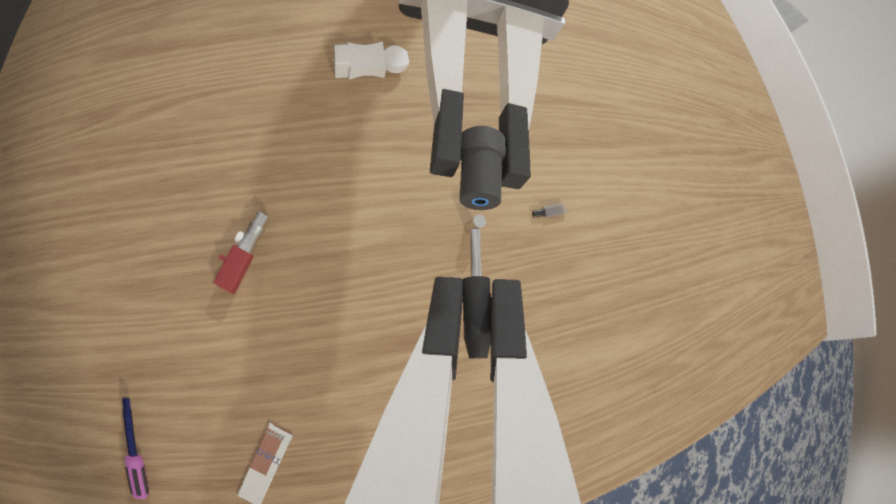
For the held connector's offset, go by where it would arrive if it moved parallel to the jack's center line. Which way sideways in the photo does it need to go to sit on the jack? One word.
right
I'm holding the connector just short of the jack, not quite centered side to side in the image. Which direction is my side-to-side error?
Leftward.
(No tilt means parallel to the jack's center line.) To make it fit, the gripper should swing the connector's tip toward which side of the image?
Right
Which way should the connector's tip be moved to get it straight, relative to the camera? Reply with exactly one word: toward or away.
away
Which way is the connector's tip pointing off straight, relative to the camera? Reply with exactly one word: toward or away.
toward
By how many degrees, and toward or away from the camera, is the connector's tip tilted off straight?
3 degrees, toward the camera.
